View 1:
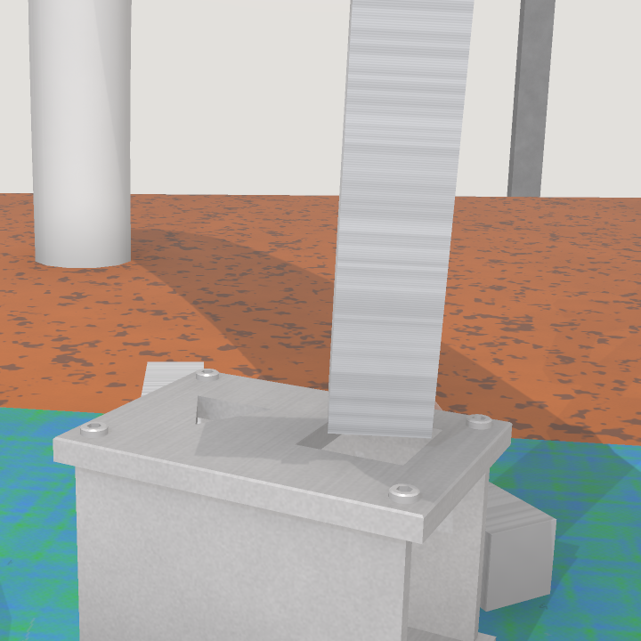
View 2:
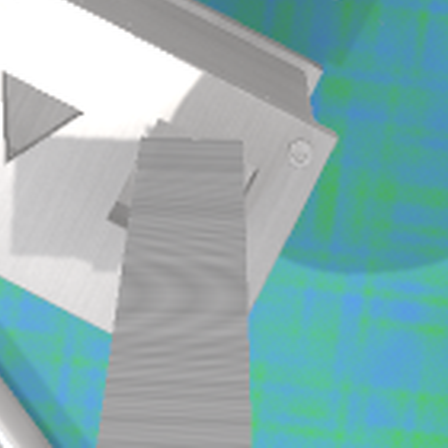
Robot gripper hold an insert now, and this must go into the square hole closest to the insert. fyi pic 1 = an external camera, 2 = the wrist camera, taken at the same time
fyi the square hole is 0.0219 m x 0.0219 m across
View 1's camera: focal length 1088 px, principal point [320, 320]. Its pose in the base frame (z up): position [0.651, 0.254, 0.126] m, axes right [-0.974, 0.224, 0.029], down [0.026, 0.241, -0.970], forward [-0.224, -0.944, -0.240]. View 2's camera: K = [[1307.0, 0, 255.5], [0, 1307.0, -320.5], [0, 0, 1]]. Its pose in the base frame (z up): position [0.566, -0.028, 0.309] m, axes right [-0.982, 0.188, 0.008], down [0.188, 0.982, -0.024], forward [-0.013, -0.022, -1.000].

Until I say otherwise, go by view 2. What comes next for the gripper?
Swing the insert's rear end 8° to the near side, pivoting on its tip. Turn it 25° clockwise, as seen from its rear end. Shift the insert 1.1 mm left and 3.0 mm to the far side. Then push it straight in.

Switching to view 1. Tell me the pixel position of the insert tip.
[377, 412]

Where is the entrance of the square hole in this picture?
[370, 437]

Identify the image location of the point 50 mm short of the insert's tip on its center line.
[396, 162]

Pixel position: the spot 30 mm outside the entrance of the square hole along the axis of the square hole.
[377, 286]

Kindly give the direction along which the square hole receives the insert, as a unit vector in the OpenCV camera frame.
[-0.03, 0.97, 0.24]

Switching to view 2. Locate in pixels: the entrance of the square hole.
[183, 194]

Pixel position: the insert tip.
[189, 187]

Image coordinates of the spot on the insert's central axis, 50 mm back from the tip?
[180, 353]

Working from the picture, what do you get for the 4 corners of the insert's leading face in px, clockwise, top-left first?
[140, 136], [243, 140], [238, 237], [136, 233]

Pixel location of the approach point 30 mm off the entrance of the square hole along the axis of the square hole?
[174, 259]

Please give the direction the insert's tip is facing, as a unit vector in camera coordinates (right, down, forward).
[-0.02, -0.12, 0.99]

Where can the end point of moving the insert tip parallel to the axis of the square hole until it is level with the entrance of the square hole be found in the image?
[190, 179]

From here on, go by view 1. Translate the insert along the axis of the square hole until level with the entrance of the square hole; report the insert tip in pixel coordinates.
[376, 432]

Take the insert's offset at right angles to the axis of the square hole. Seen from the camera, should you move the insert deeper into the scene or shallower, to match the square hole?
Shallower
